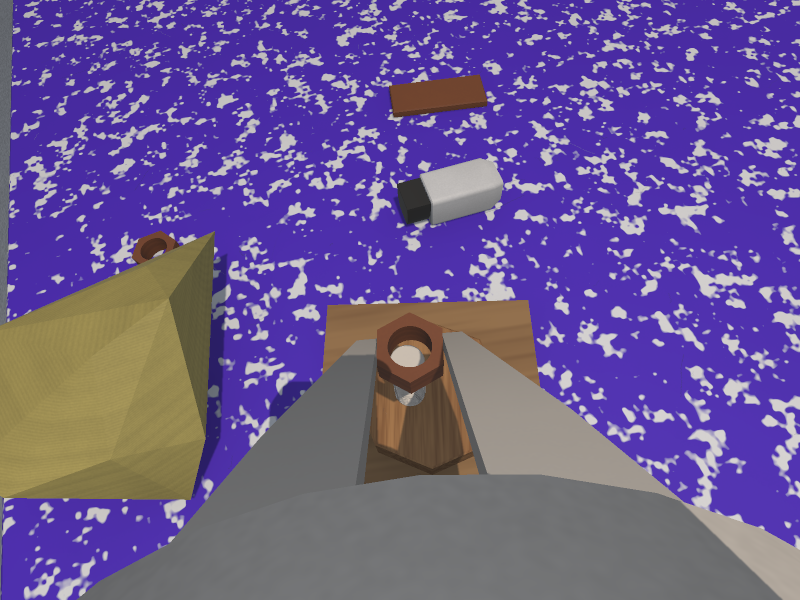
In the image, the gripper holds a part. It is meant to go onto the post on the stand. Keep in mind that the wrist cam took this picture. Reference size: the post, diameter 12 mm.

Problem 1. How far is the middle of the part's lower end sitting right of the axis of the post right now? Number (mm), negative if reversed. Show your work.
Lower end at (411, 359), post at (406, 360)
Gap along the axis ≈ 11.4 mm
Pushed straight on, it lands at (412, 372)
Its miss has a component of 4.0 px right
Scale that way ≈ 3.03 px/mm
Offset = 4.0 / 3.03 = 1.3 mm
=> 1.3
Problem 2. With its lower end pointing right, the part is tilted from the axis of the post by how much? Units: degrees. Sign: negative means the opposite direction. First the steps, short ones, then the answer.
Lower end at (411, 359)
10 mm back along its center line: (409, 346)
If it were straight, that would be at (409, 346)
The difference has a component of 0.1 px left
At about 3.45 px/mm, that's 0.1 / 3.45 = 0.0 mm
Its top leans asin(0.0 / 10) = 0° that way
=> 0
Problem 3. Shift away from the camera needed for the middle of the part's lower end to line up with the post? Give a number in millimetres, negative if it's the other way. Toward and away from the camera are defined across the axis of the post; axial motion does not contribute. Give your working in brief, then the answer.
Lower end at (411, 359), post at (406, 360)
Gap along the axis ≈ 11.4 mm
Pushed straight on, it lands at (412, 372)
Its miss has a component of 12.2 px closer to the camera
Scale that way ≈ 2.86 px/mm
Offset = 12.2 / 2.86 = 4.3 mm
=> 4.3
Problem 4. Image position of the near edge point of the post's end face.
(408, 376)
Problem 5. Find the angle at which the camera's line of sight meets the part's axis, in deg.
22
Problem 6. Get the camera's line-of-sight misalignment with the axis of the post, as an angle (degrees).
22
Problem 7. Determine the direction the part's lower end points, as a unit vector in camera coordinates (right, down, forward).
[0.05, 0.48, 0.88]
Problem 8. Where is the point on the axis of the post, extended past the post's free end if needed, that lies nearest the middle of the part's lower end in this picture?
(405, 347)
